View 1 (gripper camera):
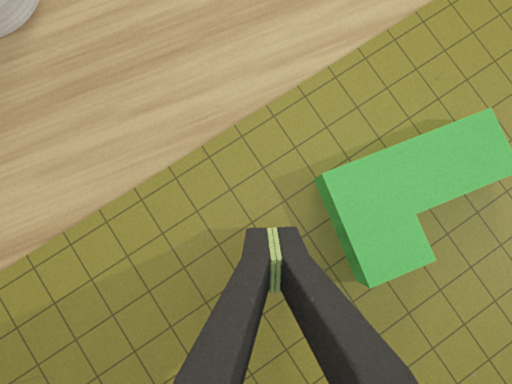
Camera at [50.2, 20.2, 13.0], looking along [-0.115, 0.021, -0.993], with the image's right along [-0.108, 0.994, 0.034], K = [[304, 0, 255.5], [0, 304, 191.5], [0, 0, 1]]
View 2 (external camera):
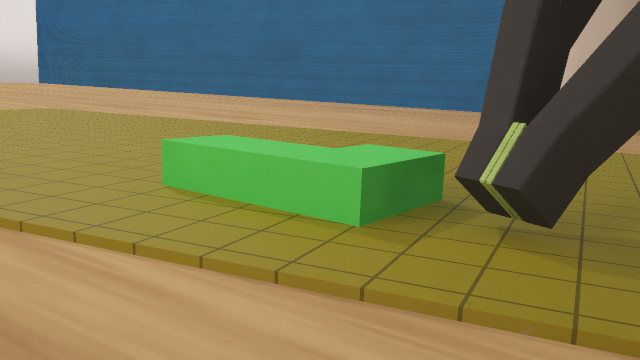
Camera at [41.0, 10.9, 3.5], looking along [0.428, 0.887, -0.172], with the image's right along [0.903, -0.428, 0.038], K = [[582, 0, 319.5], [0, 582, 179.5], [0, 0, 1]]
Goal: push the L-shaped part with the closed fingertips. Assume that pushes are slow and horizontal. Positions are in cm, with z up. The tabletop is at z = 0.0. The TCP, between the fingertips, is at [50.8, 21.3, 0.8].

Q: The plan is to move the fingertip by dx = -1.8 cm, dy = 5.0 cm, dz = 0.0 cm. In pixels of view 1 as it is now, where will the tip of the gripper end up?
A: [397, 213]

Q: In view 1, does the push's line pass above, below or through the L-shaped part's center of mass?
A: Below it

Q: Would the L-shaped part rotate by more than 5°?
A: Yes.
